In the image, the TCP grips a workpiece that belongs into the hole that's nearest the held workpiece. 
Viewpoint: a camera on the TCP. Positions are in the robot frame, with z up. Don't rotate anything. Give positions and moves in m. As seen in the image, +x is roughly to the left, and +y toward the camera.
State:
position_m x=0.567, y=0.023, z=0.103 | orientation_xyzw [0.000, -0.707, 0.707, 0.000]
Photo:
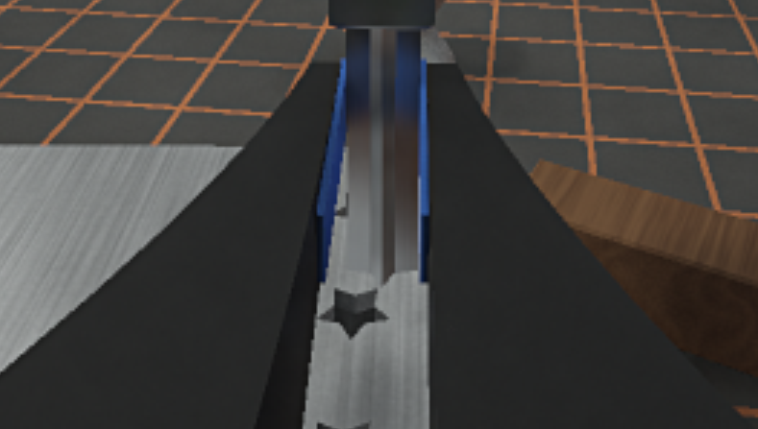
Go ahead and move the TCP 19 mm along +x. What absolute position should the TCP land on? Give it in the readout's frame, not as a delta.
x=0.586, y=0.023, z=0.103

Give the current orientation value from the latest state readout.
[0.000, -0.707, 0.707, 0.000]

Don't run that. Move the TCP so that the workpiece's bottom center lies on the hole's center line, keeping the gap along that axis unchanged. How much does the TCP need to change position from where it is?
x=0.004, y=-0.003, z=0.000
